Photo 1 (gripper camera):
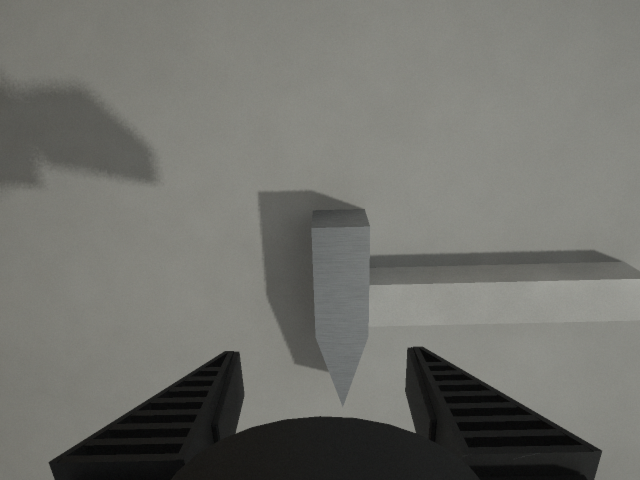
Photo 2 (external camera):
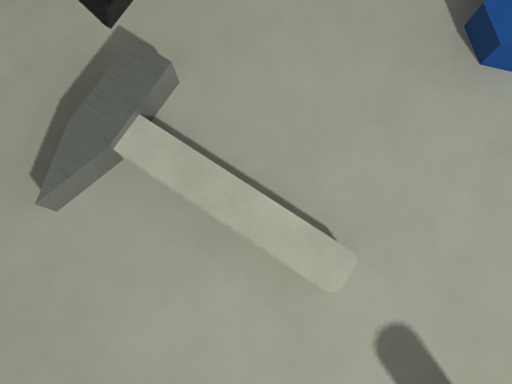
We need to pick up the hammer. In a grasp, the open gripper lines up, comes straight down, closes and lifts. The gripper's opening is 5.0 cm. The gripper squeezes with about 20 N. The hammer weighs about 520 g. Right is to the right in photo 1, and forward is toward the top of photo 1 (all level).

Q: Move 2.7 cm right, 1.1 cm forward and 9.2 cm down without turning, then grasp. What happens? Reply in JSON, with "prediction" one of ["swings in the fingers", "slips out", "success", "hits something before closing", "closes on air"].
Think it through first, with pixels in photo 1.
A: Open fingertips: [327, 232] and [428, 229]
Their height above the table: 1.4 cm
Way in: a finger hits the hammer at [326, 227].
Answer: {"prediction": "hits something before closing"}
